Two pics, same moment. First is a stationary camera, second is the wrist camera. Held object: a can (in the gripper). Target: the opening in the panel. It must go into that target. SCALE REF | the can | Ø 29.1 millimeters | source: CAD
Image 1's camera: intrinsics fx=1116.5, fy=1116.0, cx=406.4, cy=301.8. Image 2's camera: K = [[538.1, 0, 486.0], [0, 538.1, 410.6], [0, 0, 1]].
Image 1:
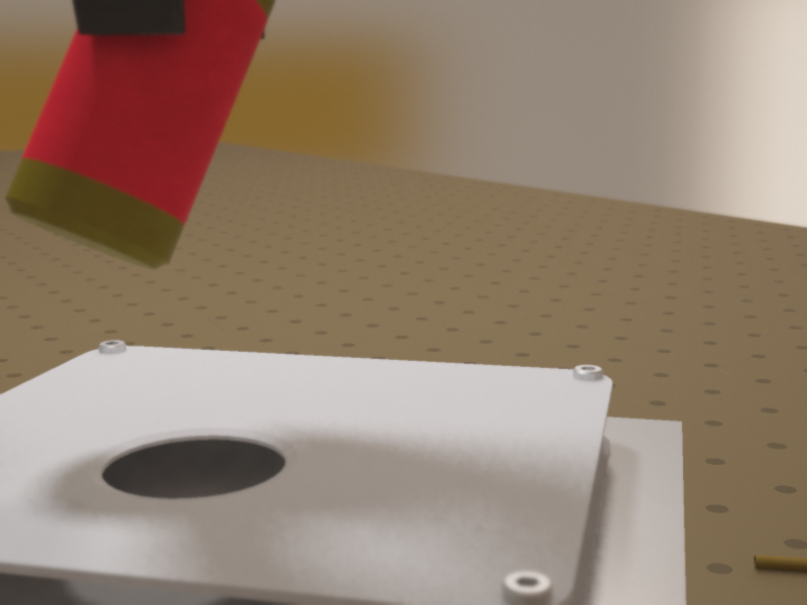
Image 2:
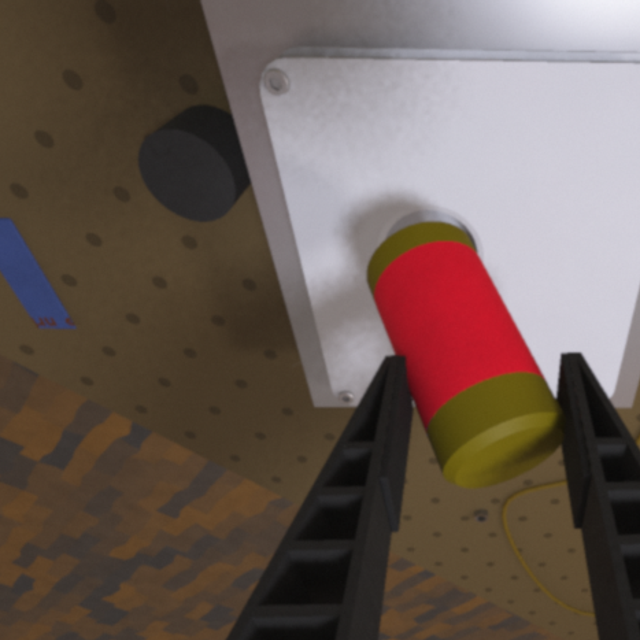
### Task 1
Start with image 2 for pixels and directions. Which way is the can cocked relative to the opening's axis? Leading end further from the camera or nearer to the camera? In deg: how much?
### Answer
13° nearer
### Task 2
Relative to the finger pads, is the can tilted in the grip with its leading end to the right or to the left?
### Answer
Left
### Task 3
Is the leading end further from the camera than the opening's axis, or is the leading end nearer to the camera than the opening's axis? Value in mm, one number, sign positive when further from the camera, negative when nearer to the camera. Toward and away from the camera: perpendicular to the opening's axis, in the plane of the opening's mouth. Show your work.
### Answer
Image 2: leading end at (418, 261), opening at (430, 257)
Image 1: leading end at (84, 242), opening at (194, 460)
Let g be the gap along the axis, d the offset away from image 2's camera, and s the offset to the right in image 2
s ≈ -3.3 mm
In image 2 it looks 1.7 mm out along the axis: 0.47 g + 0.88 d + 0.02 s = 1.7
In image 1 it looks 38.4 mm out along the axis: 0.94 g - 0.19 d + 0.27 s = 38.4
Solving: g = 38.1 mm, d = -18.3 mm
Answer: -18.3
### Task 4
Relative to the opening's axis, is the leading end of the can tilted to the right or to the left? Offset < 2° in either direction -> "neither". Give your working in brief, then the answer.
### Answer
Leading end at (418, 261)
50 mm back along its center line: (491, 418)
If it were straight, that would be at (399, 387)
The difference has a component of 99.7 px to the right
At about 4.8 px/mm, that's 99.7 / 4.8 = 20.8 mm
Its tail end leans asin(20.8 / 50) = 25° that way, so its leading end points to the left
Answer: Left
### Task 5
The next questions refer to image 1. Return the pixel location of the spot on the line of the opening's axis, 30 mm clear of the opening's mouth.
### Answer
(186, 291)
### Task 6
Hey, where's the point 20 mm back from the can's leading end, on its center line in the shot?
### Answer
(128, 135)
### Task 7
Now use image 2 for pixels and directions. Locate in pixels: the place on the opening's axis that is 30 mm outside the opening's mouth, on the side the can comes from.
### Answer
(424, 305)
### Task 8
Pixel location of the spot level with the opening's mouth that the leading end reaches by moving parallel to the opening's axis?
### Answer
(428, 202)
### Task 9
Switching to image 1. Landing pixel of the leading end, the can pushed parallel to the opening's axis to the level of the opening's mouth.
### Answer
(98, 452)
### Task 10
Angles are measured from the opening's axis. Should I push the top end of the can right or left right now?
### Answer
Left
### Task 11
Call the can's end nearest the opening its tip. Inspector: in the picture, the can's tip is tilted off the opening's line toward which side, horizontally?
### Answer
Left
